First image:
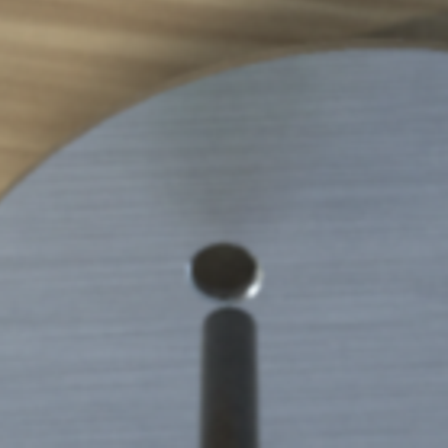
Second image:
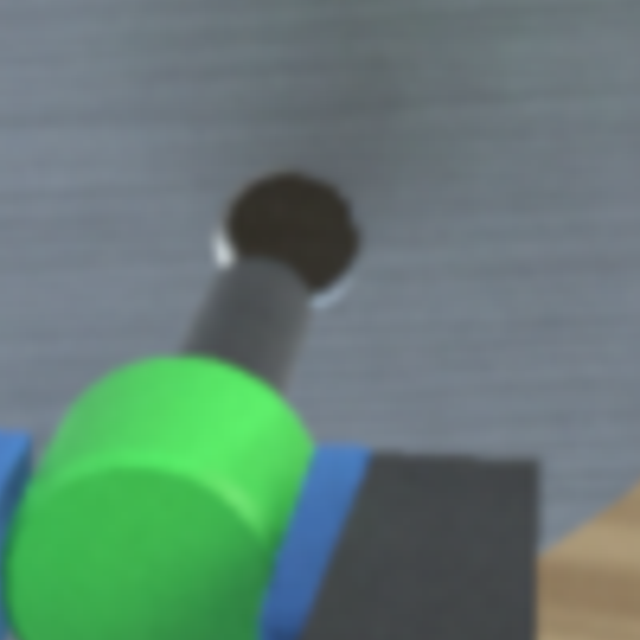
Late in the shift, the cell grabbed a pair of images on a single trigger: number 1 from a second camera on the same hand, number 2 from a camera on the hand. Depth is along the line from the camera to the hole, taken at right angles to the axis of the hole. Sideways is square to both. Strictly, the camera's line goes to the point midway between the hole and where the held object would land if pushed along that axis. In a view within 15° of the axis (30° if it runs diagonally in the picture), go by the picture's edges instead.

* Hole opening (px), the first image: [224, 274]
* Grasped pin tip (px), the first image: [229, 328]
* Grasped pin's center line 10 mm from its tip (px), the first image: [229, 401]
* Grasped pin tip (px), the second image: [257, 310]
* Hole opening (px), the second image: [290, 239]
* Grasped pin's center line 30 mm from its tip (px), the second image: [162, 543]
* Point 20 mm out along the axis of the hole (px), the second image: [237, 371]
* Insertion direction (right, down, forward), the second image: [0.00, -0.40, 0.92]
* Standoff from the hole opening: 9 mm
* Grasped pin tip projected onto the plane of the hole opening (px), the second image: [281, 252]
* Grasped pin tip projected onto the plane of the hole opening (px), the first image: [229, 268]

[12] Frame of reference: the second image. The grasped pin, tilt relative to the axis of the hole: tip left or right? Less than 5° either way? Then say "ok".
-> ok
